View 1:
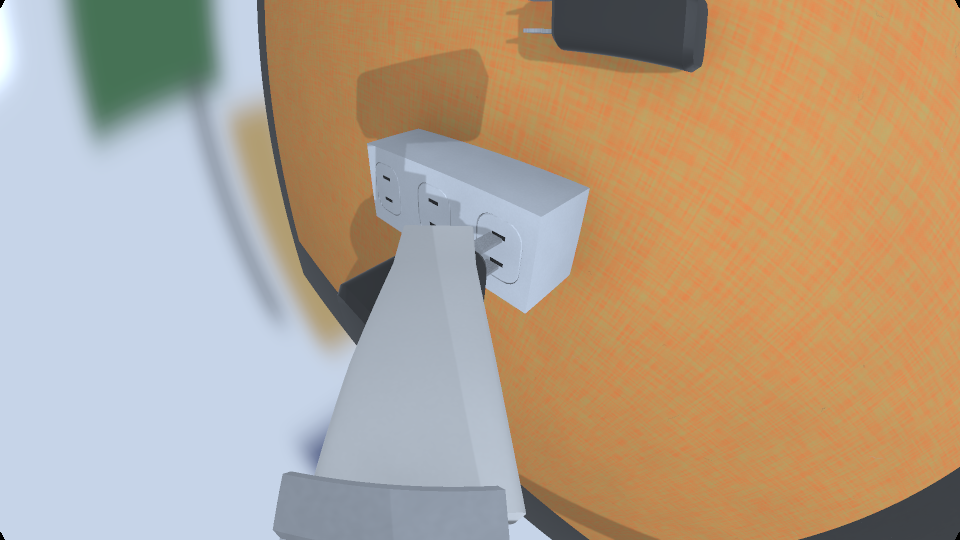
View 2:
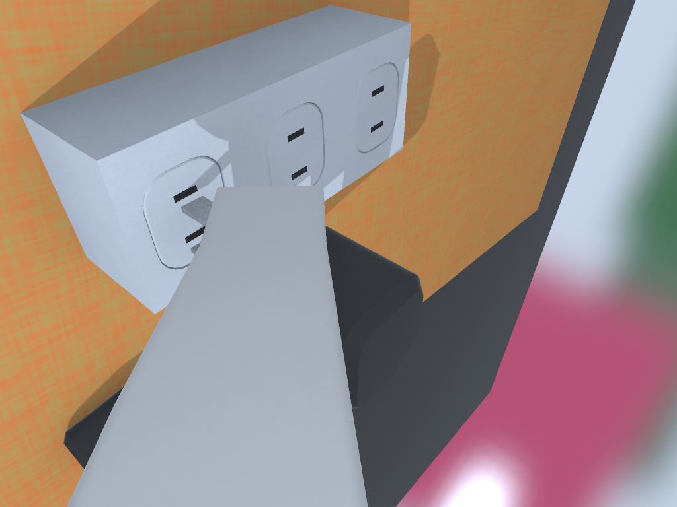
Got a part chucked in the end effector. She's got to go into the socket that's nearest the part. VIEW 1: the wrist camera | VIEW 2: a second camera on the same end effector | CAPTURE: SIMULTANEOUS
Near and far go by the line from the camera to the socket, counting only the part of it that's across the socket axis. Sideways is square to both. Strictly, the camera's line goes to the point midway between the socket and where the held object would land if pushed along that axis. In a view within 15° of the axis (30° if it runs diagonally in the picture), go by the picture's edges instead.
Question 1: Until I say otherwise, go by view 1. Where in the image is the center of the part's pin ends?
[494, 250]
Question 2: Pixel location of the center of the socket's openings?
[497, 249]
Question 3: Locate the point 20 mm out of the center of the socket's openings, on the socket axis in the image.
[460, 272]
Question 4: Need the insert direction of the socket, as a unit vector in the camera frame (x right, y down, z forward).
[0.69, -0.45, 0.57]
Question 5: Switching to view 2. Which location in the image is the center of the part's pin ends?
[195, 224]
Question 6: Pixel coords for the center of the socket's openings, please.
[191, 214]
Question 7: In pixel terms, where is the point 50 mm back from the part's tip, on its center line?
[349, 323]
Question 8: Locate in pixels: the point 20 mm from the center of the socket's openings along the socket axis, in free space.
[243, 247]
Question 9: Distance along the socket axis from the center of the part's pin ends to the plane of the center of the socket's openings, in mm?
2.5 mm
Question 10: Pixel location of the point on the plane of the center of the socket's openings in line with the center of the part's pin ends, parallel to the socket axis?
[189, 220]
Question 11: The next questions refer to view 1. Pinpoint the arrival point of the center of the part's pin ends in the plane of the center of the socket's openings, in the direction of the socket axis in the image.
[499, 247]
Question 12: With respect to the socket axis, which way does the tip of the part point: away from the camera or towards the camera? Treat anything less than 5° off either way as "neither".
neither
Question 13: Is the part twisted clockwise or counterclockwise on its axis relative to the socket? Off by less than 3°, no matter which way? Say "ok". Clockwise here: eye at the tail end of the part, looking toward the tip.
ok
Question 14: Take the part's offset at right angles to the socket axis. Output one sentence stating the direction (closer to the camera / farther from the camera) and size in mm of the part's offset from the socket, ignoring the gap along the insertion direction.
The part is 1.5 mm closer to the camera.
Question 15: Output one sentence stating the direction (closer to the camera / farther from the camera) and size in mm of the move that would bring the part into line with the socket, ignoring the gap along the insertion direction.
Move it 1.5 mm farther from the camera.
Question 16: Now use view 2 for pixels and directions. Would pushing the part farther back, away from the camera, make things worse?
Yes
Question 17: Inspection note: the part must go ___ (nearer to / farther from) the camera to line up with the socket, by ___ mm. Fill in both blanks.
Nearer to, 0.6 mm
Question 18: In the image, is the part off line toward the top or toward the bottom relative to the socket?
Toward the bottom
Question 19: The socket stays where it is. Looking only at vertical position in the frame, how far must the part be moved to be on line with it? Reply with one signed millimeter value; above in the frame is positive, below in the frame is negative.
+1.4 mm
